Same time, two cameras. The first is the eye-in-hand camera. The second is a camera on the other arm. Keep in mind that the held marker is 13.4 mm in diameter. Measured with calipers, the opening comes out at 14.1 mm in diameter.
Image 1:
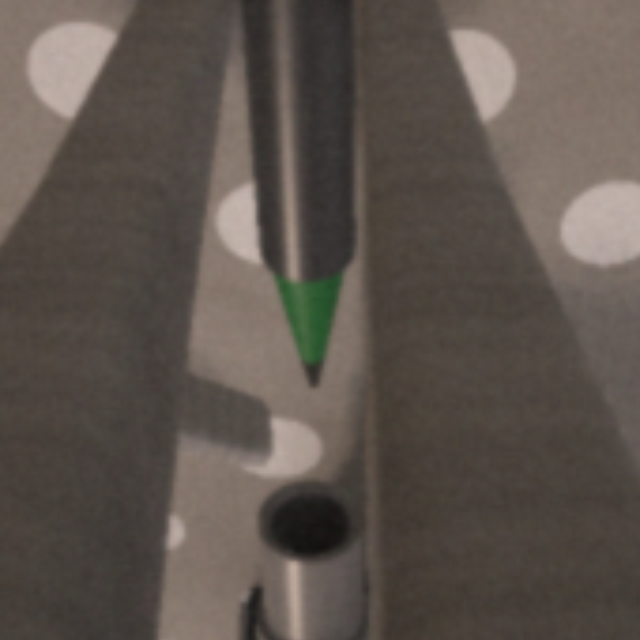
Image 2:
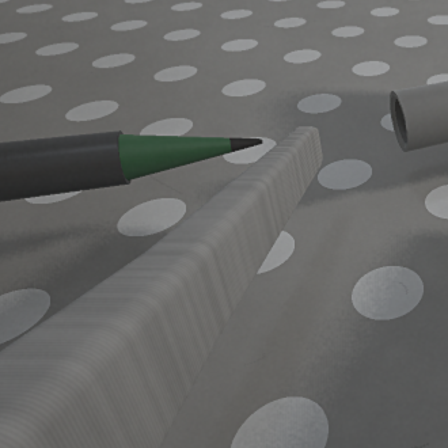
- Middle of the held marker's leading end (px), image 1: (314, 384)
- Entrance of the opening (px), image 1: (310, 520)
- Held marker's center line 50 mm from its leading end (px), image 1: (303, 144)
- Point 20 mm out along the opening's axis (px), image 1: (308, 449)
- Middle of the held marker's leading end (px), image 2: (262, 141)
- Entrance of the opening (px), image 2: (398, 121)
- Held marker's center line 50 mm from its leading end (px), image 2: (27, 168)
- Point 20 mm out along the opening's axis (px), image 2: (330, 135)
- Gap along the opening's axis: 38 mm
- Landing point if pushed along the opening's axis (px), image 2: (396, 114)
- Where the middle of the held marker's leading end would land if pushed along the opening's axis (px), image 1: (317, 528)
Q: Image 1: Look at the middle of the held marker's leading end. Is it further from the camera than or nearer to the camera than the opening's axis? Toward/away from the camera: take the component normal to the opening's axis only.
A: Nearer
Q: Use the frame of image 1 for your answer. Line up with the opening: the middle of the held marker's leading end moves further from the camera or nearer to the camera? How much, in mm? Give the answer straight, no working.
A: Further, 2 mm
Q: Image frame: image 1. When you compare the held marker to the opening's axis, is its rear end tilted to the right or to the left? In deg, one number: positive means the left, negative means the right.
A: 1
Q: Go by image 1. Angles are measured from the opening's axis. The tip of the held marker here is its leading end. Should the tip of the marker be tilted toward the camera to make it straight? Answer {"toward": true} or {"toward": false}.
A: {"toward": true}
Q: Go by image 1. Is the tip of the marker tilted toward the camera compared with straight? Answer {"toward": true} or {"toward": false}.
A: {"toward": false}
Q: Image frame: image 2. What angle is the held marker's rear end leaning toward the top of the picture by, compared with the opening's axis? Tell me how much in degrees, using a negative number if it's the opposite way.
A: 5
